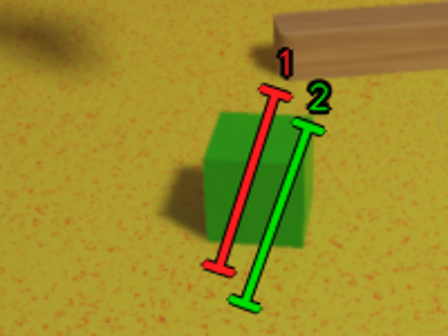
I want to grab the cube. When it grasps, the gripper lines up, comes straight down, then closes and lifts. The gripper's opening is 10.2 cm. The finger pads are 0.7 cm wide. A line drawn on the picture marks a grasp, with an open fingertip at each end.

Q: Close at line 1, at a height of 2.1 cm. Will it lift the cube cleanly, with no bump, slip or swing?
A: Yes
